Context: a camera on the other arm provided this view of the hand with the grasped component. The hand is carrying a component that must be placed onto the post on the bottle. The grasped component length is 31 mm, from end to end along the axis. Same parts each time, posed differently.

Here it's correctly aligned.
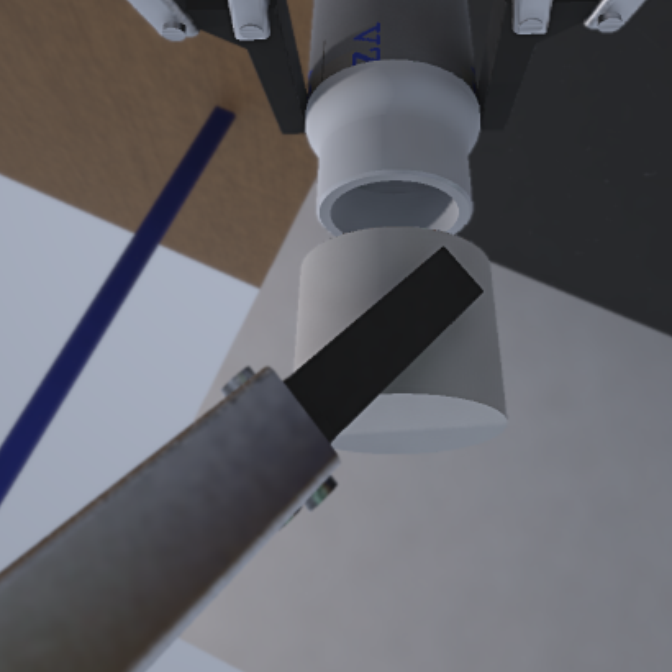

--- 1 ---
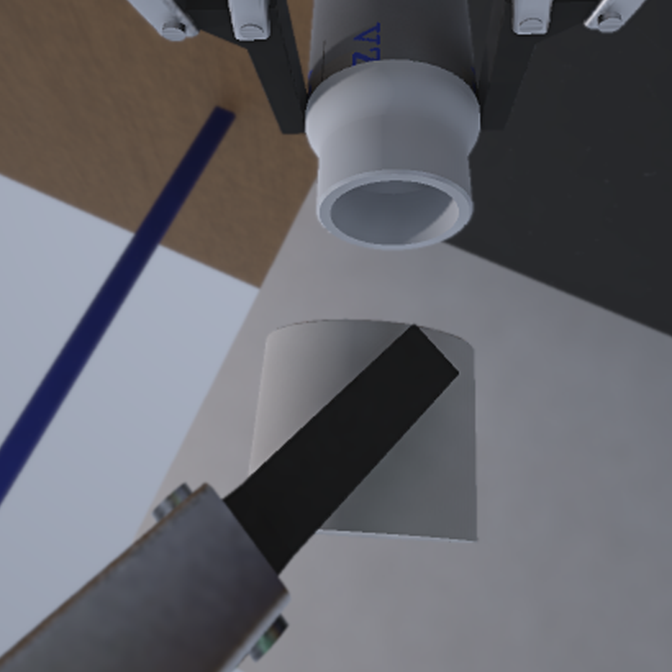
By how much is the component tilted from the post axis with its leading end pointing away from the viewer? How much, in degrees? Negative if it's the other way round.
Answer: -7

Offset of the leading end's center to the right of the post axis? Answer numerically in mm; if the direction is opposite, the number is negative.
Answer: -5.3
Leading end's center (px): (370, 347)

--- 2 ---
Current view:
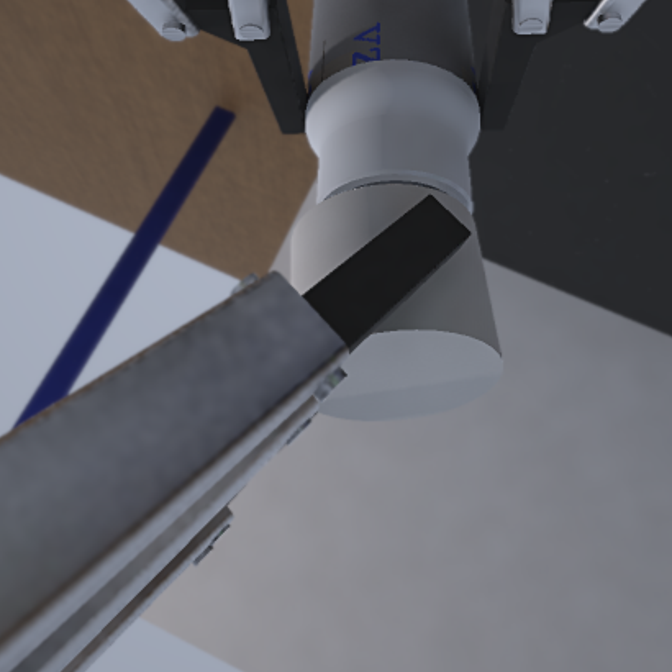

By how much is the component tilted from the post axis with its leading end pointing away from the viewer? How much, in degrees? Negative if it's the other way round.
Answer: 5

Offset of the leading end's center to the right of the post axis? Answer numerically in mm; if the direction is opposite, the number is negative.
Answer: -2.5
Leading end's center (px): (383, 239)

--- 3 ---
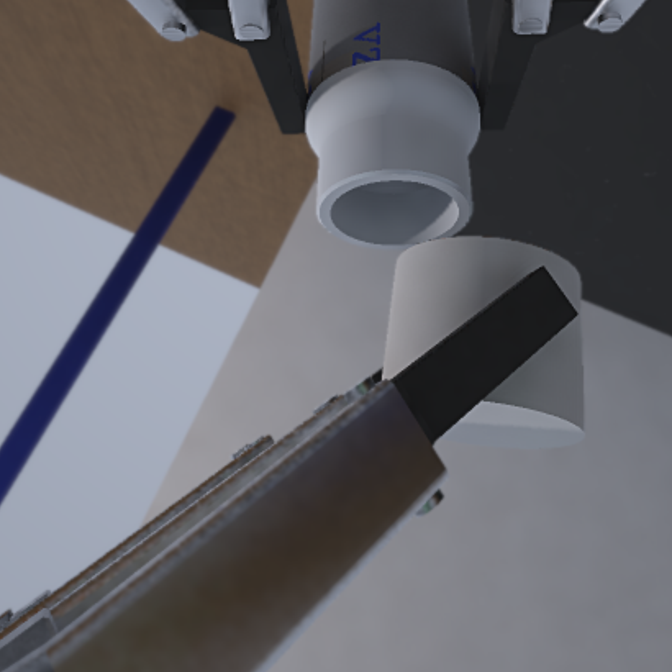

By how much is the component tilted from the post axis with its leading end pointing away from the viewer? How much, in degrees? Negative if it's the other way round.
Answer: -3

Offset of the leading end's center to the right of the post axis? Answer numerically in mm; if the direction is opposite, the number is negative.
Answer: 19.8
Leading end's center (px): (486, 274)

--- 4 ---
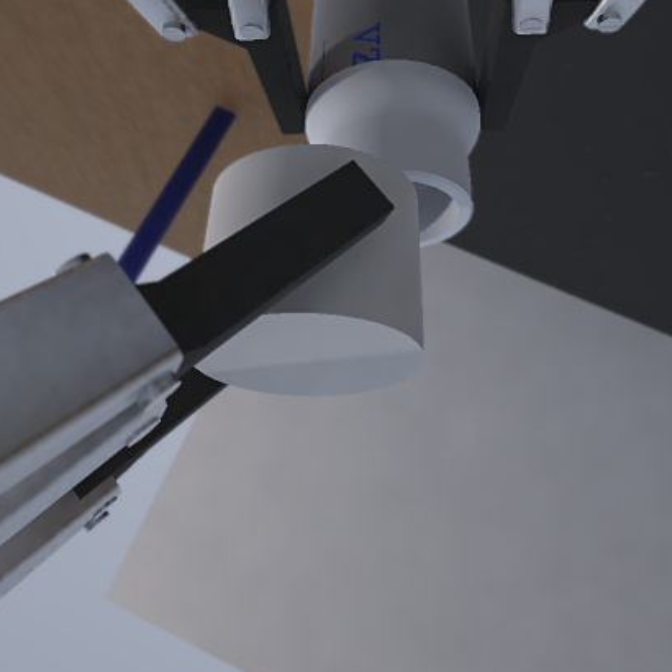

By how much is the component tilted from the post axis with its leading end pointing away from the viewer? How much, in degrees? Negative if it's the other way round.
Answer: 0

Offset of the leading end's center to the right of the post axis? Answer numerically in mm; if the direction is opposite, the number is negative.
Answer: -16.8
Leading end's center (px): (316, 201)

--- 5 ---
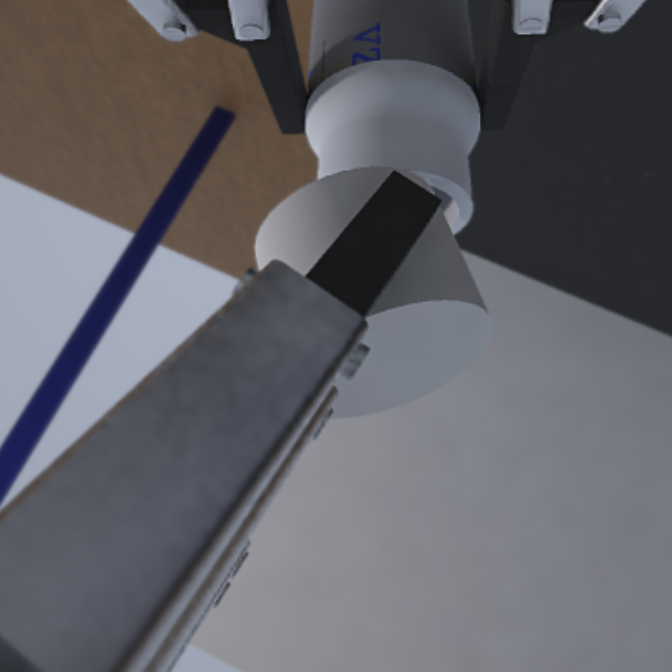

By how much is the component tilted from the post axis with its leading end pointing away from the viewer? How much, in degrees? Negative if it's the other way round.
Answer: 7

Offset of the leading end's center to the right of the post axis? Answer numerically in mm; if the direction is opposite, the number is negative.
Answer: -10.3
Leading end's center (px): (348, 229)

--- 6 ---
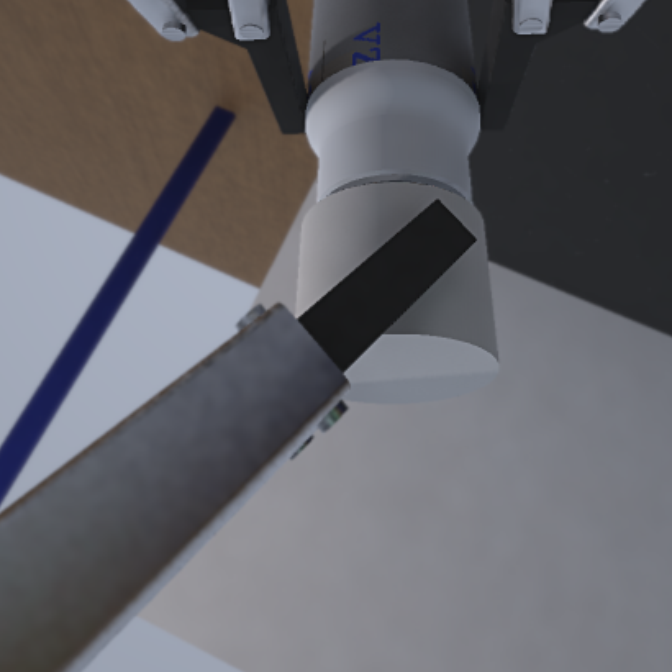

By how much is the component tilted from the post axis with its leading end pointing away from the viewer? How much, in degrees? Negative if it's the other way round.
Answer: 0

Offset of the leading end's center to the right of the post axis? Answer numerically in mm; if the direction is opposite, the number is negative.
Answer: -0.5
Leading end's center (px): (392, 229)
